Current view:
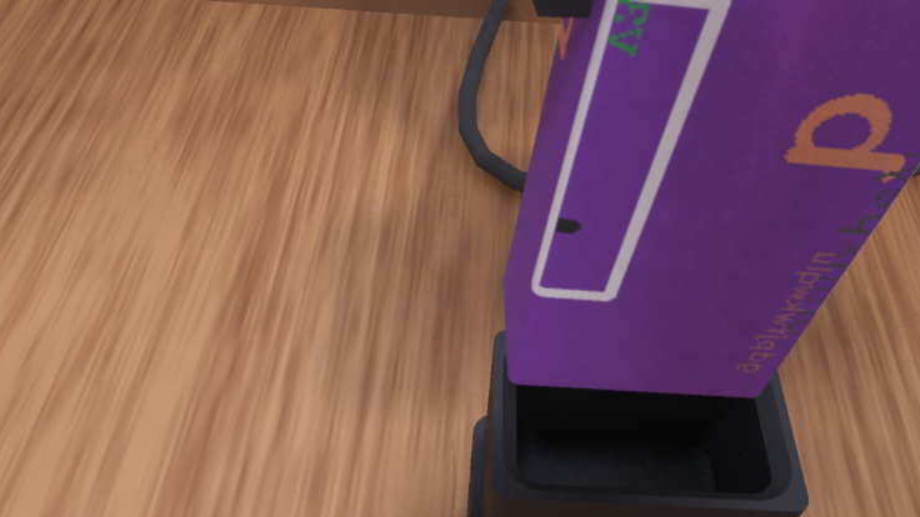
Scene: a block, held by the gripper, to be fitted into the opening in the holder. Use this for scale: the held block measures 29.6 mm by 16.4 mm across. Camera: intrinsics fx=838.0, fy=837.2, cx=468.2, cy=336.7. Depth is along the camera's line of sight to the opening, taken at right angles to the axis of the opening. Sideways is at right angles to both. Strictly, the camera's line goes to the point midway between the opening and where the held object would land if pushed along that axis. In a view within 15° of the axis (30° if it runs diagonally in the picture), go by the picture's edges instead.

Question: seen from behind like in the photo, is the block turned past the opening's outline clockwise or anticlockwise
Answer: anticlockwise
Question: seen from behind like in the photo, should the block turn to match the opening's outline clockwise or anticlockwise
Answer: clockwise
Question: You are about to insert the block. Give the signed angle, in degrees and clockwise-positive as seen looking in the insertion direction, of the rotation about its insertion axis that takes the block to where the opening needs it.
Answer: +3°
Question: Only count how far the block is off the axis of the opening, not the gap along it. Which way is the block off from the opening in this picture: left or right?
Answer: left
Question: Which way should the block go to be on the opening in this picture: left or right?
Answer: right
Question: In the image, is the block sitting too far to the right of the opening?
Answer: No
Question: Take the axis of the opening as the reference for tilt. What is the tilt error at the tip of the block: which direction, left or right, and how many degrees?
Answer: Left, 4°
